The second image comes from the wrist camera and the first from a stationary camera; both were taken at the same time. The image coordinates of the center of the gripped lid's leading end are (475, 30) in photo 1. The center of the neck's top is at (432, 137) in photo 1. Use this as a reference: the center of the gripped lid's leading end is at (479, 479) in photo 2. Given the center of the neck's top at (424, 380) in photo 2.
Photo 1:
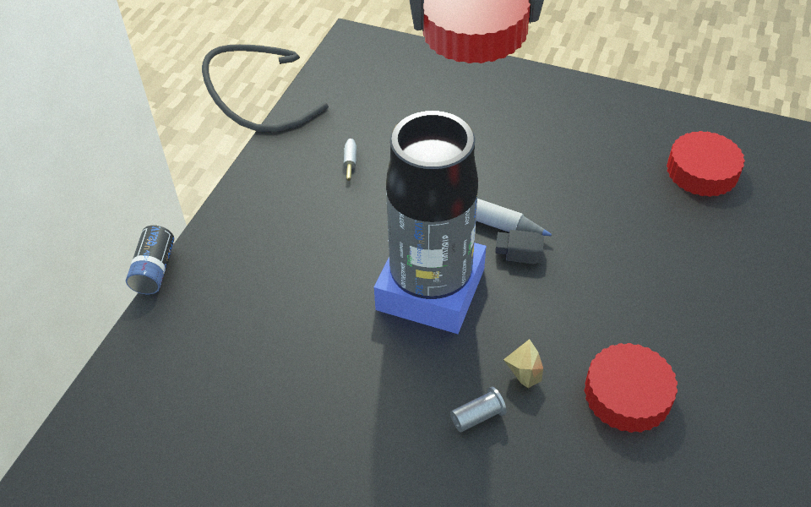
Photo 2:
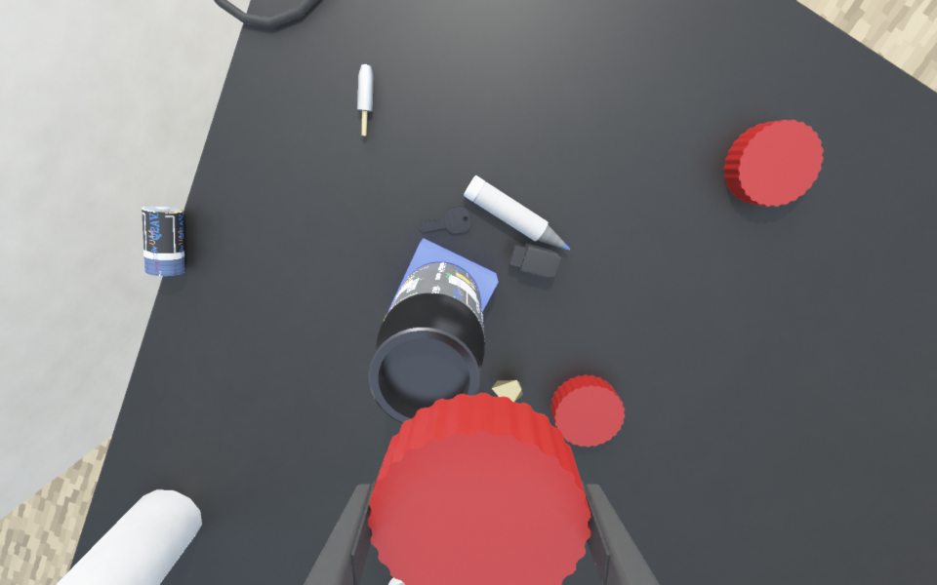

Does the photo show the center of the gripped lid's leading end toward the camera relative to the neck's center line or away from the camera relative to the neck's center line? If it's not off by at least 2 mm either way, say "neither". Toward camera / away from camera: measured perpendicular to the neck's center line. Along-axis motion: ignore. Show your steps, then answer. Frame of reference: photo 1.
Photo 1: leading end at (475, 30), neck at (432, 137)
Photo 2: leading end at (479, 479), neck at (424, 380)
Let g be the gap along the axis, d the offset away from photo 1's camera, and s the offset to the right in photo 1
s ≈ 23.8 mm
In photo 1 it looks 61.9 mm out along the axis: 0.74 g + 0.67 d - 0.02 s = 61.9
In photo 2 it looks 26.6 mm out along the axis: 0.48 g - 0.88 d - 0.05 s = 26.6
Solving: g = 75.6 mm, d = 9.6 mm
Answer: Away
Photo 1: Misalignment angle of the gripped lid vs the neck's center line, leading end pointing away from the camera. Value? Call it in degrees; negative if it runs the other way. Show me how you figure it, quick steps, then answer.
If it were straight, the gripped lid would be seen about 54° from end-on
It's seen about 54° from end-on
Its back end leans 54 - 54 = 0°
Answer: 0
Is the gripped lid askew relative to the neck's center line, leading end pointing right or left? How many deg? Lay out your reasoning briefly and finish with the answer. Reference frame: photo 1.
Leading end at (475, 30)
10 mm back along its center line: (475, 15)
If it were straight, that would be at (476, 15)
The difference has a component of 0.6 px left
At about 1.76 px/mm, that's 0.6 / 1.76 = 0.3 mm
Its back end leans asin(0.3 / 10) = 2° that way, so its leading end points right
Answer: Right, 2 deg
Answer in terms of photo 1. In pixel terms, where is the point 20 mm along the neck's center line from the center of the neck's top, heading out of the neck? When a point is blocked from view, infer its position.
(432, 114)
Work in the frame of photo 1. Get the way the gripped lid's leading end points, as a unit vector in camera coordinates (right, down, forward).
[0.05, 0.64, 0.77]
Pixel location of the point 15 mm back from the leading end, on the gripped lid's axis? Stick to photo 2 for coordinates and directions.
(478, 516)
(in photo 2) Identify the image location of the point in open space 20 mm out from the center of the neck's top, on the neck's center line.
(419, 402)
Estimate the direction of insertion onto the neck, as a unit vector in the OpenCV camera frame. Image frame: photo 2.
[0.00, -0.28, 0.96]
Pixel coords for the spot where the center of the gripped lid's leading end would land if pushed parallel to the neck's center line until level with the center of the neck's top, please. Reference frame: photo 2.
(475, 370)
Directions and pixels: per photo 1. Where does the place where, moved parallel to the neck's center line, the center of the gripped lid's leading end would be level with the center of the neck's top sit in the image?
(469, 128)
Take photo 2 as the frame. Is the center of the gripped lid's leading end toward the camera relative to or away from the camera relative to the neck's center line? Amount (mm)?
Toward, 8.0 mm
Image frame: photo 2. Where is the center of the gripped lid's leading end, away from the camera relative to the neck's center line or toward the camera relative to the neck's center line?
Toward
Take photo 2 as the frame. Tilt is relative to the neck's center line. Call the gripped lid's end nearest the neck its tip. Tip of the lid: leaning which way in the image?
Right
